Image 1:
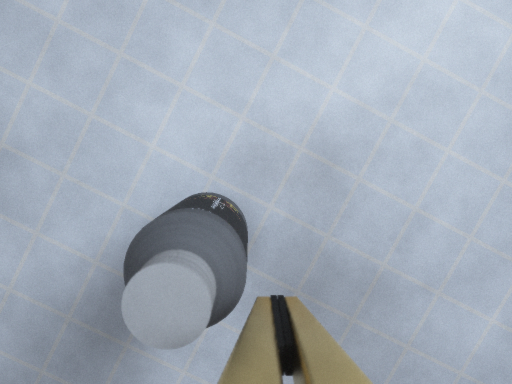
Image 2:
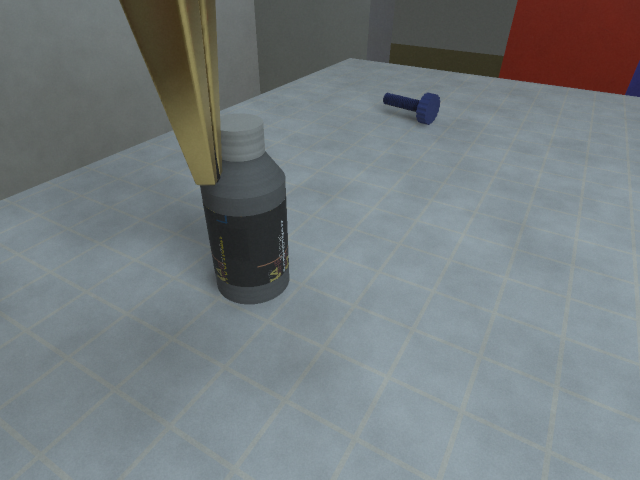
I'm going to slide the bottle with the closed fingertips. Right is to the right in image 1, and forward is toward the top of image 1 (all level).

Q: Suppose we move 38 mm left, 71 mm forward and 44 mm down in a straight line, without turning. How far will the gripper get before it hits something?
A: About 22 mm
